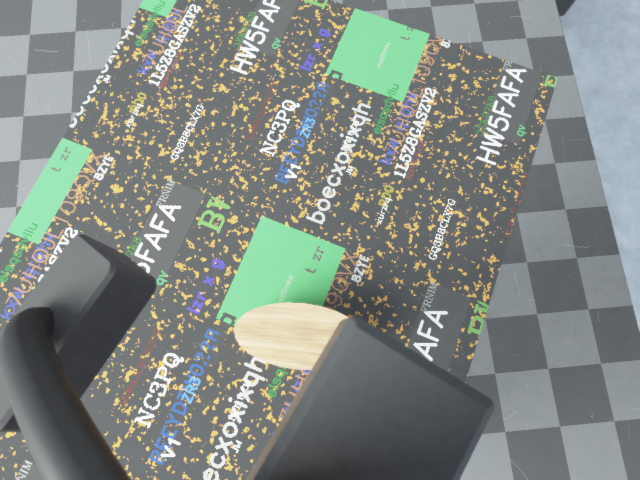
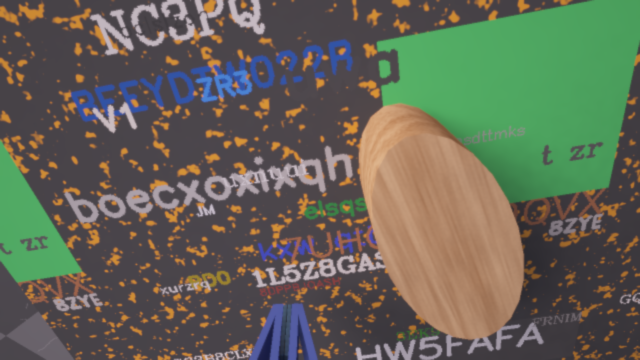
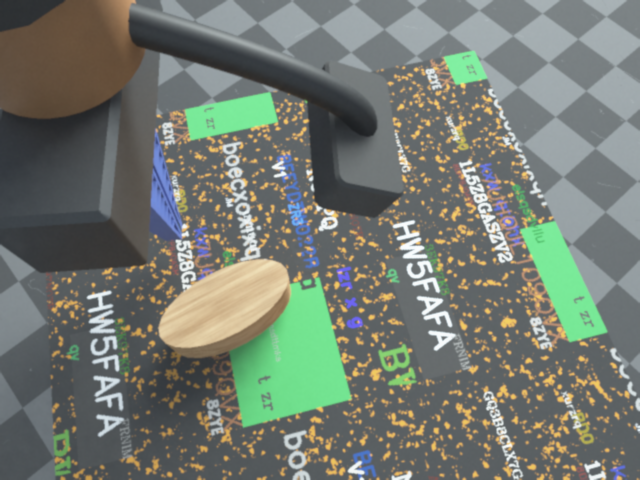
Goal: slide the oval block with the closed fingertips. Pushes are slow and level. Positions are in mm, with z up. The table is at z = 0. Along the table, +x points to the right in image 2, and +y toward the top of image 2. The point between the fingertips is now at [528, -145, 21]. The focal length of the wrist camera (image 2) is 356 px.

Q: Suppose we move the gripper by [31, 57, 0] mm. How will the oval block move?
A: It slides, and turns clockwise by about 20° (seen from above).

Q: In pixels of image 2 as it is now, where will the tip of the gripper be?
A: [382, 177]

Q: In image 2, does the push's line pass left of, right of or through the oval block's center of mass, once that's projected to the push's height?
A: Left of it

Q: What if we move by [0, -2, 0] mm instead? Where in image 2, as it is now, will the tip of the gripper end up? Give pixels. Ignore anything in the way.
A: [288, 317]

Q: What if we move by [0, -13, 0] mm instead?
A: [289, 338]

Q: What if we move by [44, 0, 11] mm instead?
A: [413, 335]

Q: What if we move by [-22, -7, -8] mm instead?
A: [236, 313]
